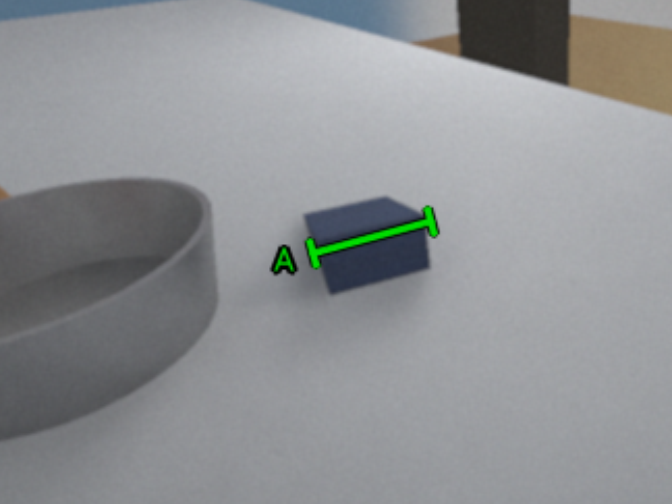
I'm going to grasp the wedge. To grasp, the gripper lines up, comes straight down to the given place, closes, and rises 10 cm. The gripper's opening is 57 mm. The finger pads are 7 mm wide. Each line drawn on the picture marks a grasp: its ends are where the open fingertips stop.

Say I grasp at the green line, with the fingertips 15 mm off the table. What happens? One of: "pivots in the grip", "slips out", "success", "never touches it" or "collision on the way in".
success
